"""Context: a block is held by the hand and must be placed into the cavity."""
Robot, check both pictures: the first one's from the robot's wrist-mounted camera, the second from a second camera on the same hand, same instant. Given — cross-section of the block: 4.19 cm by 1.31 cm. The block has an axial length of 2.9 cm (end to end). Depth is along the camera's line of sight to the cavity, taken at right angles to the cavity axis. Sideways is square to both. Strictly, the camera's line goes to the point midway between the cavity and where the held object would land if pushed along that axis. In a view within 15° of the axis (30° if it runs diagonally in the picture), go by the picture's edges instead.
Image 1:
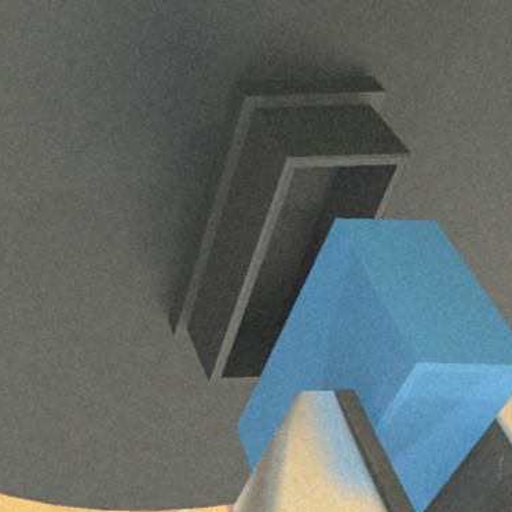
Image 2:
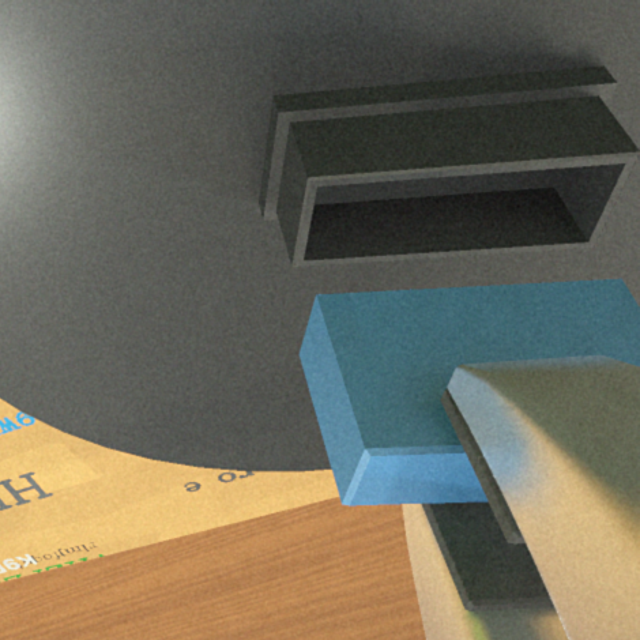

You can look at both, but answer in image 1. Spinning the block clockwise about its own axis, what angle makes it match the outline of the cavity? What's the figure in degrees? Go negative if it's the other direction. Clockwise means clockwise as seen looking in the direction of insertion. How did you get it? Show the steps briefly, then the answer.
Across its leading end, its midline runs from (284, 330) to (363, 332)
Matched to the cavity, that would run from (283, 331) to (363, 331)
So it's rolled about 2° clockwise
Answer: -2

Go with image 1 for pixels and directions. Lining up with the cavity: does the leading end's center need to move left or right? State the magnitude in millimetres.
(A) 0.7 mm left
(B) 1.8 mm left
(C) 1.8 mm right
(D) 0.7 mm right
D

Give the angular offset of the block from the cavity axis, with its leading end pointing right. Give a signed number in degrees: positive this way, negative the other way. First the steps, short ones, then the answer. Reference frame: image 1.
Leading end at (323, 331)
10 mm back along its center line: (346, 378)
If it were straight, that would be at (350, 377)
The difference has a component of 3.8 px left
At about 7.85 px/mm, that's 3.8 / 7.85 = 0.5 mm
Its rear end leans asin(0.5 / 10) = 3° that way, so its leading end points right
Answer: 3

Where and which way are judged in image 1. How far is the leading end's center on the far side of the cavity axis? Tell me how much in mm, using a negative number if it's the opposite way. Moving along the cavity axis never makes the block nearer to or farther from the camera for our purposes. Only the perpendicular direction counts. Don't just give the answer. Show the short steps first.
Image 1: leading end at (323, 331), cavity at (300, 281)
Image 2: leading end at (450, 314), cavity at (455, 215)
Let g be the gap along the axis, d the offset away from image 1's camera, and s the offset to the right in image 1
s ≈ -0.7 mm
In image 1 it looks 8.2 mm out along the axis: 0.71 g + 0.71 d = 8.2
In image 2 it looks -6.1 mm across the axis (right is positive): 0.99 d - 0.11 s = -6.1
Solving: g = 17.8 mm, d = -6.2 mm
Answer: -6.2
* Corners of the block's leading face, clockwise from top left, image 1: (337, 219), (425, 221), (312, 423), (241, 420)
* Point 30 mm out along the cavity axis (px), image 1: (374, 409)
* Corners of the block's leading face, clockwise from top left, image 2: (319, 294), (611, 279), (577, 334), (303, 347)
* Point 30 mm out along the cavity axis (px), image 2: (520, 351)
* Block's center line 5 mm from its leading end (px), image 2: (461, 339)
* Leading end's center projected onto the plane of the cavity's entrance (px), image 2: (418, 238)
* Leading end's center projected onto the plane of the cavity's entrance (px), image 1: (282, 260)

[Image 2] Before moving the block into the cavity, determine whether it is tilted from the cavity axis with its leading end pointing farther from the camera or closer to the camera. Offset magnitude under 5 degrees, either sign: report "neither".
neither

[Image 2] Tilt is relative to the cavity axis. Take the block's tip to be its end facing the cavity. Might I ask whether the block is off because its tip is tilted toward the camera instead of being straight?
Yes
